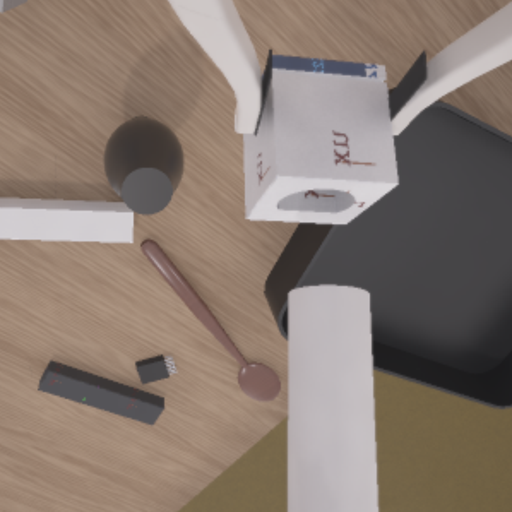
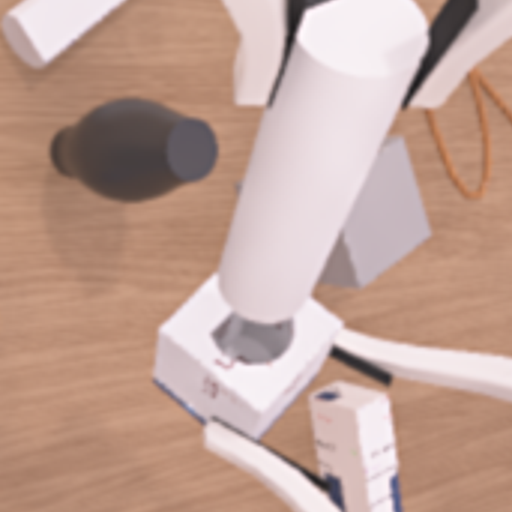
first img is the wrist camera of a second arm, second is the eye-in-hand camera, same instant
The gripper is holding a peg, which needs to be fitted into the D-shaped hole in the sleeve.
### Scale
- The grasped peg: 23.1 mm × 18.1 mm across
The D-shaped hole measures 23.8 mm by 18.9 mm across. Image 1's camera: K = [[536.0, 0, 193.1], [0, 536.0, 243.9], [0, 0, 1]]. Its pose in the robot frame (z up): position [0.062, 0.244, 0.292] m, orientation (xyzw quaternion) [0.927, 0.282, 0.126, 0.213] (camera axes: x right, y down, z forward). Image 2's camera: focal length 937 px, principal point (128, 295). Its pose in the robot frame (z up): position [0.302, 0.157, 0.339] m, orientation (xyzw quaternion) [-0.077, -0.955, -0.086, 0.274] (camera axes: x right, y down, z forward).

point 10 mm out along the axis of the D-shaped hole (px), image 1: (317, 234)
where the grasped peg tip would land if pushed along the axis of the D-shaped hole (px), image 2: (247, 330)
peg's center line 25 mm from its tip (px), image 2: (284, 224)

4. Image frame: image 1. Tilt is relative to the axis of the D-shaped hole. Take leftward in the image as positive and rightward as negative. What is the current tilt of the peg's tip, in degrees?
-3.0°
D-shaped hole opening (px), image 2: (251, 325)
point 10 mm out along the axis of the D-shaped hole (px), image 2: (257, 309)

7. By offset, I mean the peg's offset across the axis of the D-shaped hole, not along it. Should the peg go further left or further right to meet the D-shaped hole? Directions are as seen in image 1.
left

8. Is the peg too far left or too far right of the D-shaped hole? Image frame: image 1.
right

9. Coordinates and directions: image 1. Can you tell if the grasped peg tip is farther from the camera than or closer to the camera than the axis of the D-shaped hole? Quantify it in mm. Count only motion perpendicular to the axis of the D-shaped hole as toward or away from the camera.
0.7 mm farther
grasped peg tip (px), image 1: (328, 294)
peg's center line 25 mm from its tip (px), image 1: (329, 381)
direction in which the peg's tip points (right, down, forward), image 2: [-0.07, 0.49, 0.87]
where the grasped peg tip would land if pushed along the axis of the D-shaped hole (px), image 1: (322, 204)

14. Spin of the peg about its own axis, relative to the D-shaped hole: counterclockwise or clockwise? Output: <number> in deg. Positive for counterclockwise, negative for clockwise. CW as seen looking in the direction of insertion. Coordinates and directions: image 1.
-17.2

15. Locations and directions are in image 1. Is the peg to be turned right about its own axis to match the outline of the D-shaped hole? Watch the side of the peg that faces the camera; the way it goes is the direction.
no
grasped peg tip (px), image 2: (263, 281)
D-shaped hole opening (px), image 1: (315, 203)

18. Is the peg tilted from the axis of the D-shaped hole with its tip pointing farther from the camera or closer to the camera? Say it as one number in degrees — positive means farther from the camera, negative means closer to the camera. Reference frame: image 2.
-3.0

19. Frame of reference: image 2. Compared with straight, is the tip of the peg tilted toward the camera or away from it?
The tip is tilted 3.0° toward the camera.
